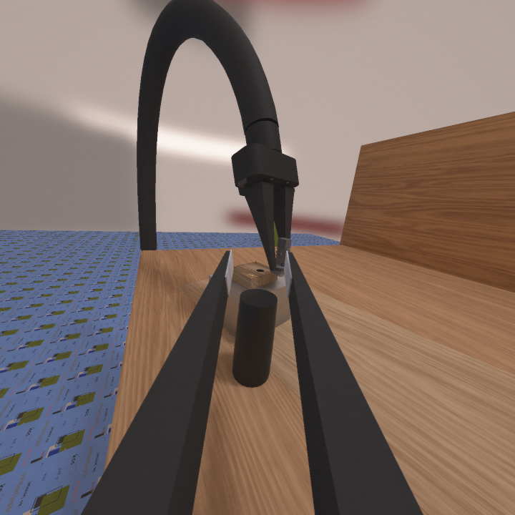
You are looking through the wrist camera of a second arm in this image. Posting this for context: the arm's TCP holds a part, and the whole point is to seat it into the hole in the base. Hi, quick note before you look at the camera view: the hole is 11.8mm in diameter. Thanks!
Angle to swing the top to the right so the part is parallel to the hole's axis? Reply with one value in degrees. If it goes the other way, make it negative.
0
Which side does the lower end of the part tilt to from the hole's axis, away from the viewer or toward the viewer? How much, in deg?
0 degrees
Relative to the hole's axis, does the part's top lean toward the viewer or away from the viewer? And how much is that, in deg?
0 degrees
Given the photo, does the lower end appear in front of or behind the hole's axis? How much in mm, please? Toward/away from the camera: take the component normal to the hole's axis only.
Can't tell exactly from this view: probably between 24.0 mm in front and 6.0 mm in front. A closer look or another angle would help.
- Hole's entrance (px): (260, 270)
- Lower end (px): (279, 275)
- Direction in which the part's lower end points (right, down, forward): [-0.10, 0.96, 0.27]
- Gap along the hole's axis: 0.2 mm
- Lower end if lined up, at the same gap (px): (260, 270)
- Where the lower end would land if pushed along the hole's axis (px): (279, 275)
